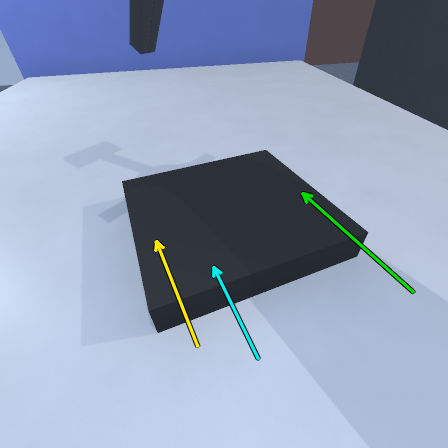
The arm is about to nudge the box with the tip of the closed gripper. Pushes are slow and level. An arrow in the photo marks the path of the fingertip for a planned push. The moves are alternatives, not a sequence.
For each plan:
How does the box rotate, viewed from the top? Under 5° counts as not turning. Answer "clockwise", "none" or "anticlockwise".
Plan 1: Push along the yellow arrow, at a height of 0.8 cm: clockwise
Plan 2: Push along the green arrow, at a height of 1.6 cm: anticlockwise
